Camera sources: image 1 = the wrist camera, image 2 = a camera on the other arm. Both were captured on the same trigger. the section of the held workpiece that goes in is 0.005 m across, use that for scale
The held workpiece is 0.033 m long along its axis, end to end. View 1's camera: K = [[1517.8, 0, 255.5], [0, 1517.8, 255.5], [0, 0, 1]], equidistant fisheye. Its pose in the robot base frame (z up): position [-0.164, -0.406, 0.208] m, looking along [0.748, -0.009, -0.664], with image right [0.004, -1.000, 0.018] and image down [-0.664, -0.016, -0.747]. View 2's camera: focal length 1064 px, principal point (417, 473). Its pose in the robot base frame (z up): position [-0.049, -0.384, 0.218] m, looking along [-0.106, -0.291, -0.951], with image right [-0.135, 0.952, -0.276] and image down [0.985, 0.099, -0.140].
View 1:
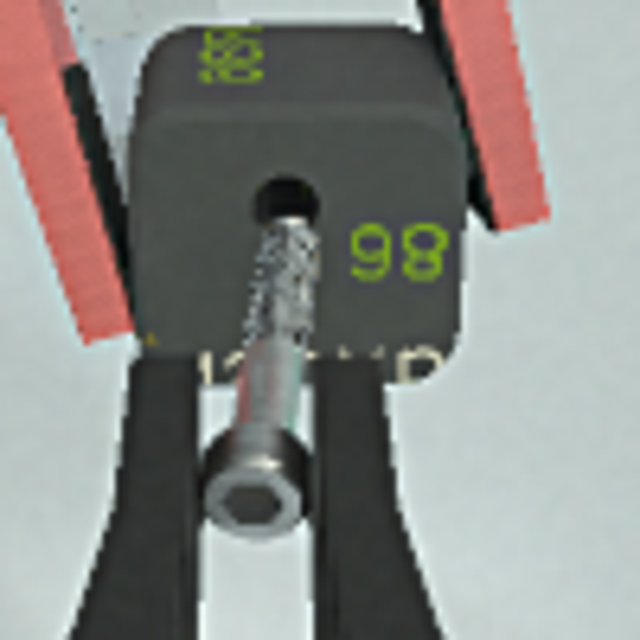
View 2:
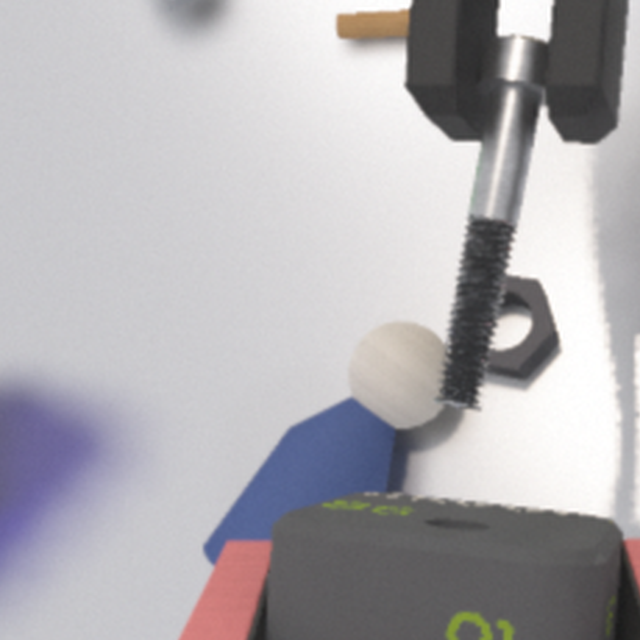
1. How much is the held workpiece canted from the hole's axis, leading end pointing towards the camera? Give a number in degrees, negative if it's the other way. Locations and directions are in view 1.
4
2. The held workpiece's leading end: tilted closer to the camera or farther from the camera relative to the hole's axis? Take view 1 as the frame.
closer
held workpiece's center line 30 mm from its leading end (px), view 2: (518, 85)
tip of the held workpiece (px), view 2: (457, 406)
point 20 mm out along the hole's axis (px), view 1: (289, 320)
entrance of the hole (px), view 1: (285, 206)
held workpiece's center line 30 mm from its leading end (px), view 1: (257, 472)
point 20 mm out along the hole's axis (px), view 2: (474, 316)
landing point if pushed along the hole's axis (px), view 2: (448, 527)
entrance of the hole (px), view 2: (457, 524)
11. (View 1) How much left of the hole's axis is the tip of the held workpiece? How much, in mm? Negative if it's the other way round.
0
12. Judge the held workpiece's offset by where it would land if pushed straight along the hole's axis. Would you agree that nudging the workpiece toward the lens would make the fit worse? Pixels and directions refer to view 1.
Yes
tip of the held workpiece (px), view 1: (291, 240)
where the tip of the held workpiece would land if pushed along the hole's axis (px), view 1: (288, 180)
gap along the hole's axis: 11 mm
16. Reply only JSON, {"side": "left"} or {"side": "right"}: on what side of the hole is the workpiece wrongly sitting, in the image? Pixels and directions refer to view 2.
{"side": "left"}
